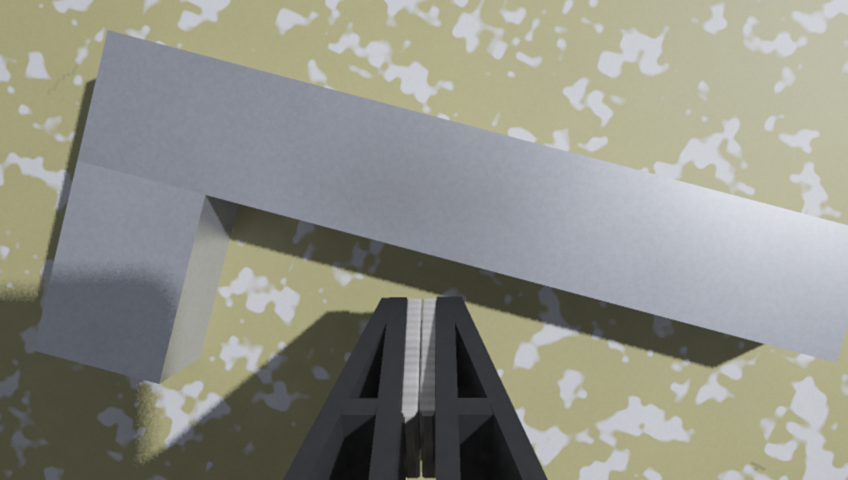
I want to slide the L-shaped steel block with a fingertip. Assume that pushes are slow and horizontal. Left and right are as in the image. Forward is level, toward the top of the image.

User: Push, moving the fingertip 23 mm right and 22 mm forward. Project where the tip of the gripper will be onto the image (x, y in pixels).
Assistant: (571, 190)

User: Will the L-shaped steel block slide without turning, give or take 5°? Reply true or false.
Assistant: false
